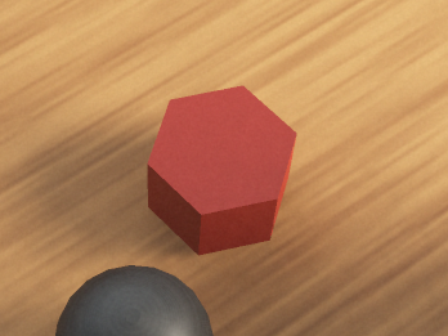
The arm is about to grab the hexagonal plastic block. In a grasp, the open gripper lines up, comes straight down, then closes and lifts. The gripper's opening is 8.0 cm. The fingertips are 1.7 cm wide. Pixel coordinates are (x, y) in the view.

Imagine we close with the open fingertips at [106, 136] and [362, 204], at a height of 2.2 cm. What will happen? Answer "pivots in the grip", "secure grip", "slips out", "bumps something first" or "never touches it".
secure grip
